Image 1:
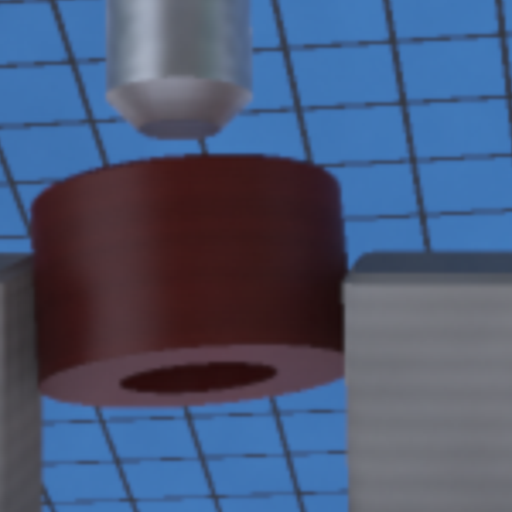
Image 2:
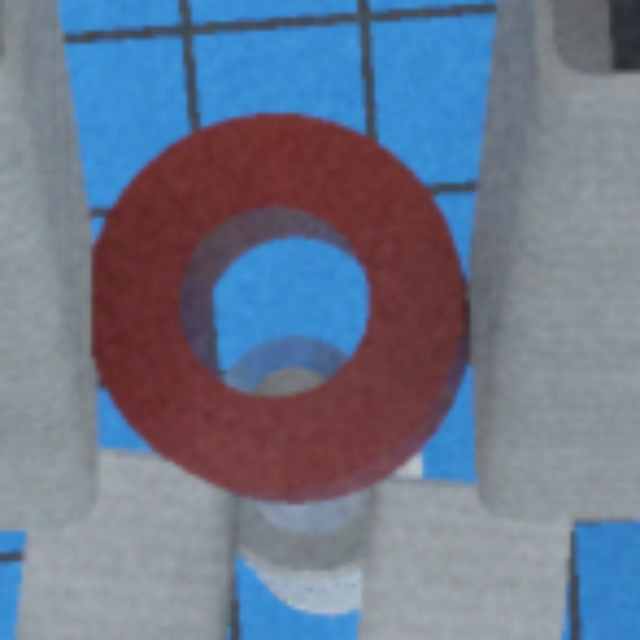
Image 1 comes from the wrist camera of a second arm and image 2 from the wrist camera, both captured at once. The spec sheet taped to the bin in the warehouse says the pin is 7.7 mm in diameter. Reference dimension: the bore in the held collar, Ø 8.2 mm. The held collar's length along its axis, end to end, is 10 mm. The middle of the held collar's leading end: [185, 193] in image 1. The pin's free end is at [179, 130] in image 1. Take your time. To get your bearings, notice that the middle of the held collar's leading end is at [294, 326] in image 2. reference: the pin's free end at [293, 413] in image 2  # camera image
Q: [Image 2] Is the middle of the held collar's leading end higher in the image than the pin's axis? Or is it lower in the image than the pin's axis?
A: higher

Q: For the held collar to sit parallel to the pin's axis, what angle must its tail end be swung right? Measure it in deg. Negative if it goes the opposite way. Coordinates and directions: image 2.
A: 4

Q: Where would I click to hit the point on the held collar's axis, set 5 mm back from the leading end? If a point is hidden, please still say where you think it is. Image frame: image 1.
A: [192, 288]

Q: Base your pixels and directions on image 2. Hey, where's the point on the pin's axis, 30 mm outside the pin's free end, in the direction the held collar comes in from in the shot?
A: [273, 343]

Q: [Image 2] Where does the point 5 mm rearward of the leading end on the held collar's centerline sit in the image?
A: [283, 314]

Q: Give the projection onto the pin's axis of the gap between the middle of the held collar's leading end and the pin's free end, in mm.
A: 2.4 mm

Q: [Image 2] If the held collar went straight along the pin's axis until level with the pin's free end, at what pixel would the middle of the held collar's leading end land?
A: [295, 332]

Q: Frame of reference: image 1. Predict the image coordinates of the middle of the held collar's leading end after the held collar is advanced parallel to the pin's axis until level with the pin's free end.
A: [184, 148]

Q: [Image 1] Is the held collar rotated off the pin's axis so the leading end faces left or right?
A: left
